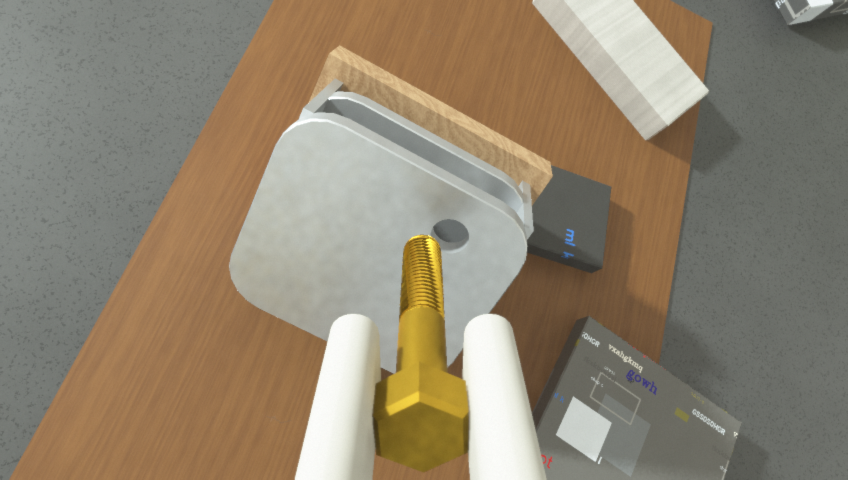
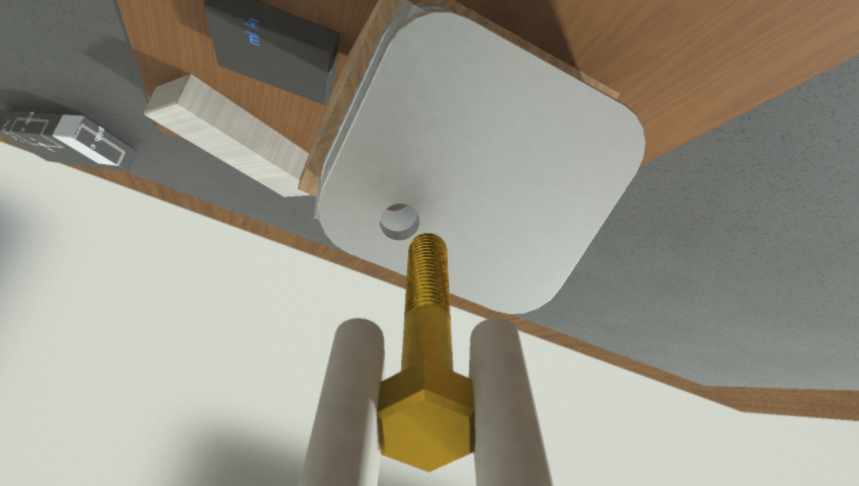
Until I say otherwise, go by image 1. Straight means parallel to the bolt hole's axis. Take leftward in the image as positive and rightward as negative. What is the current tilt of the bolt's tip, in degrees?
7°
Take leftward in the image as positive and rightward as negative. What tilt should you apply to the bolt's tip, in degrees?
-7°
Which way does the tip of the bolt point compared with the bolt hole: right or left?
Left
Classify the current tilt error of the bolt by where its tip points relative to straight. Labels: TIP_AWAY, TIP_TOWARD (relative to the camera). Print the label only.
TIP_AWAY
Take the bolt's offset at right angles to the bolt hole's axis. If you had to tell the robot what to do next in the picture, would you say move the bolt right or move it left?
I'd say move it right.
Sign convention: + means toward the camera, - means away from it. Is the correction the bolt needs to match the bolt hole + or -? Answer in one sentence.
The correction is -.
